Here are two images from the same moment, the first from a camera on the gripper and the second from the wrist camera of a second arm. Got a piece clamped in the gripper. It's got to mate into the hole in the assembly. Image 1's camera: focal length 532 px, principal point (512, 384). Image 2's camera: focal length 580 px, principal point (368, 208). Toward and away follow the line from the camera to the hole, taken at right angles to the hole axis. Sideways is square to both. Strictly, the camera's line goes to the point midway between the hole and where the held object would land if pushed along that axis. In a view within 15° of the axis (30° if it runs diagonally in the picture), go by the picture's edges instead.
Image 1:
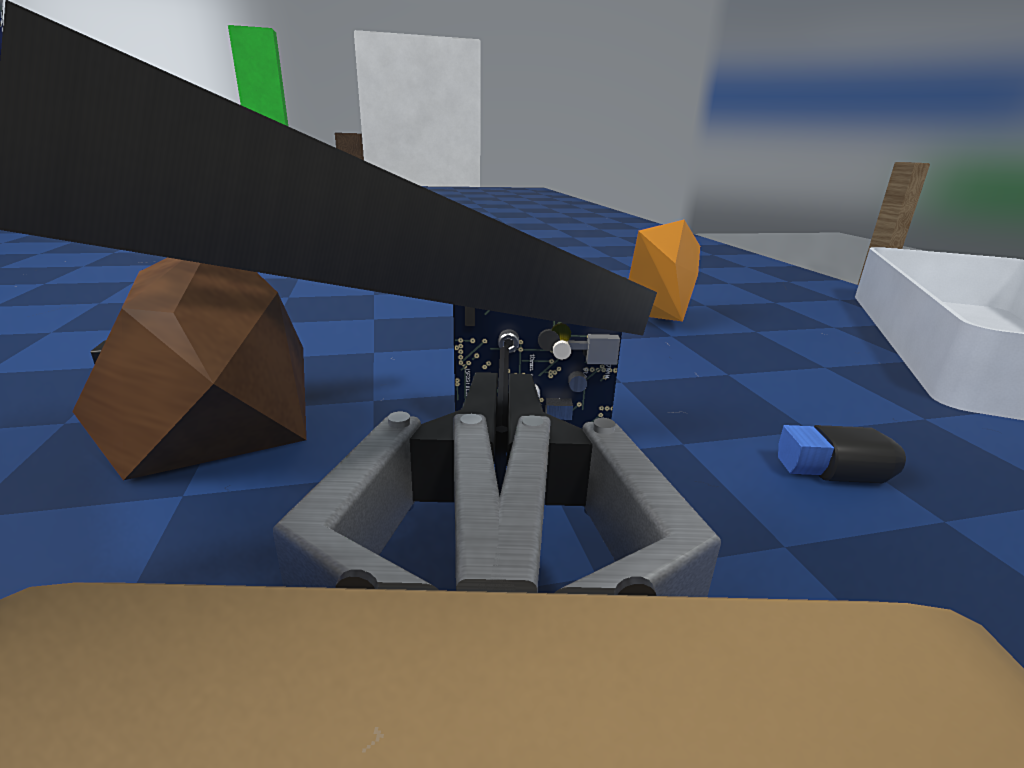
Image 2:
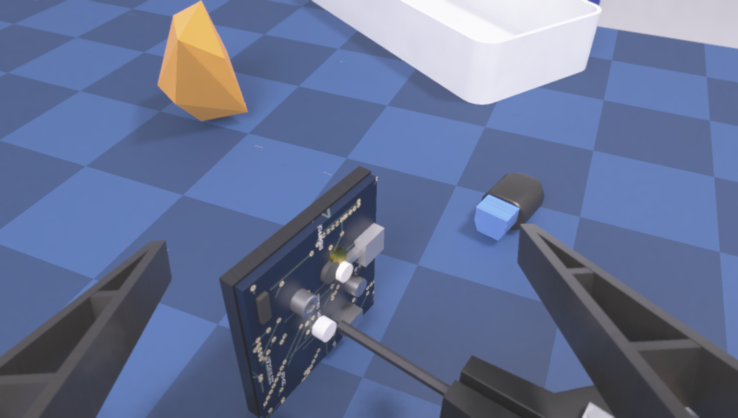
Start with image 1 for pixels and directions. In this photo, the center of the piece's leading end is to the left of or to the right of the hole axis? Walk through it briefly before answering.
Tip at (504, 350), hole at (508, 343)
Gap along the axis ≈ 11.9 mm
Pushed straight in, it lands at (504, 338)
Its miss has a component of 4.0 px to the left
Scale that way ≈ 2.79 px/mm
Offset = 4.0 / 2.79 = 1.4 mm
So: Left
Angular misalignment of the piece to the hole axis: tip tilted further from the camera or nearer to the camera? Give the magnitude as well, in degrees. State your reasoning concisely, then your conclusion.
If it were straight, the piece would be seen about 21° from end-on
It's seen about 23° from end-on
Its tail end leans 23 - 21 = 2° further from the camera, so its tip points nearer to the camera
So: Nearer, 2 degrees
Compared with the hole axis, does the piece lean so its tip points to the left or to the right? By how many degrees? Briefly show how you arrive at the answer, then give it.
Tip at (504, 350)
50 mm back along its center line: (501, 427)
If it were straight, that would be at (502, 421)
The difference has a component of 0.5 px to the left
At about 3.96 px/mm, that's 0.5 / 3.96 = 0.1 mm
Its tail end leans asin(0.1 / 50) = 0° that way
So: 0 degrees
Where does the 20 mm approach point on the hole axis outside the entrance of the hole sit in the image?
(508, 365)
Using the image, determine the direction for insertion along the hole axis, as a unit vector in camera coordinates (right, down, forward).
[0.00, -0.42, 0.91]
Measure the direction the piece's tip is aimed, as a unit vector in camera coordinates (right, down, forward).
[0.00, -0.45, 0.89]
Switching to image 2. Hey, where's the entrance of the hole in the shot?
(310, 307)
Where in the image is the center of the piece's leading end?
(339, 324)
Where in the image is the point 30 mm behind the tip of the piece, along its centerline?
(428, 379)
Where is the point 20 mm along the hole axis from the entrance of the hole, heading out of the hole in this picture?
(364, 339)
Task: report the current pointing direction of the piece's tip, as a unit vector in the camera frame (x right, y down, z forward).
[-0.81, -0.41, 0.42]
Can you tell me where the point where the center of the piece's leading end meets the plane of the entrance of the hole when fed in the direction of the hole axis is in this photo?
(307, 305)
